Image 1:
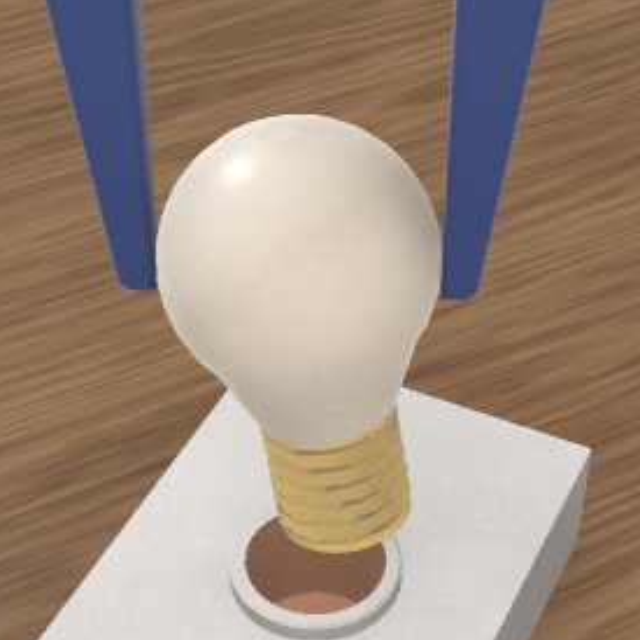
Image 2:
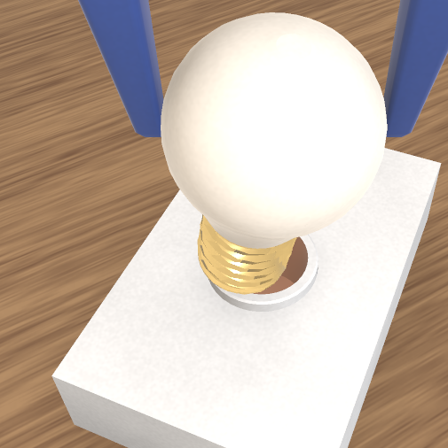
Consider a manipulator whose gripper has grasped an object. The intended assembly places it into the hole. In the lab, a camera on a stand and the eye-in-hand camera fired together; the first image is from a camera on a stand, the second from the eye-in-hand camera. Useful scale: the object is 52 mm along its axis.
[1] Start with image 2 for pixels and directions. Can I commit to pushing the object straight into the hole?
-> No. Swing the object's rear end 8.8° left and 8.2° farther from the camera, pivoting on its bottom. Shift the object 4 mm right and 3 mm farther from the camera. Then push it straight in.
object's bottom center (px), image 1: (346, 512)
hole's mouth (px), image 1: (315, 559)
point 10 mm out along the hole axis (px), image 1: (315, 504)
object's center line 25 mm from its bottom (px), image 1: (315, 345)
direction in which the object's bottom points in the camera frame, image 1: [0.13, 0.80, 0.59]
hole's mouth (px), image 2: (262, 256)
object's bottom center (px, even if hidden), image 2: (241, 255)
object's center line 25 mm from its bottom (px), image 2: (261, 175)
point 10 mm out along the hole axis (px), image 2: (261, 222)
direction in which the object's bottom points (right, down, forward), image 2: [-0.15, 0.57, 0.81]
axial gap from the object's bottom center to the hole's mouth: 5 mm
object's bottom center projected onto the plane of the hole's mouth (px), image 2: (242, 271)
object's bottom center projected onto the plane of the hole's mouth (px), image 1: (346, 538)

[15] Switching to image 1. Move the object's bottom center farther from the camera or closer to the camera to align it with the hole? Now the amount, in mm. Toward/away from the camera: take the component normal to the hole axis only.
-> 3 mm closer

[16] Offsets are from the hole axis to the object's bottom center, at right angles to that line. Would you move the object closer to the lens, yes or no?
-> Yes
